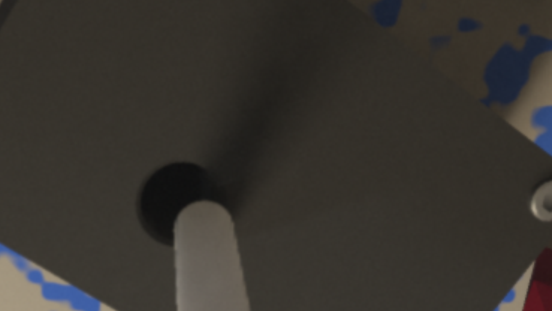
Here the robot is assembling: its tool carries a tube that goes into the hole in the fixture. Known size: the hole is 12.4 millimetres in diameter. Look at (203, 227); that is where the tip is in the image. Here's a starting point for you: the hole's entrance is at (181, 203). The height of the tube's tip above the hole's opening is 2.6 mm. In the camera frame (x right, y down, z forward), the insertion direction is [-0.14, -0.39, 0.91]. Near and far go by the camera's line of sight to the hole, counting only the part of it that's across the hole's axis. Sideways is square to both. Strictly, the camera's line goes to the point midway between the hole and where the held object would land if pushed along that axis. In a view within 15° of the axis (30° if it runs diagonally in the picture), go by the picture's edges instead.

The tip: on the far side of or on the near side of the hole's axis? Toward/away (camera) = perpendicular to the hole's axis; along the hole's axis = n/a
Far side
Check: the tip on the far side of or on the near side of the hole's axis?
Far side
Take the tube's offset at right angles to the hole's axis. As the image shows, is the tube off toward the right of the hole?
Yes
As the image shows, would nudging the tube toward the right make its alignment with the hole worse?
Yes
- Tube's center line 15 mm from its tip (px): (208, 263)
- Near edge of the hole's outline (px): (161, 169)
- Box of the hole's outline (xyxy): [141, 163, 221, 241]
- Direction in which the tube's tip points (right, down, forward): [0.00, -0.43, 0.90]
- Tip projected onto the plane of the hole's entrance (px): (200, 222)
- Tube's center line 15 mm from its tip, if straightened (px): (222, 259)
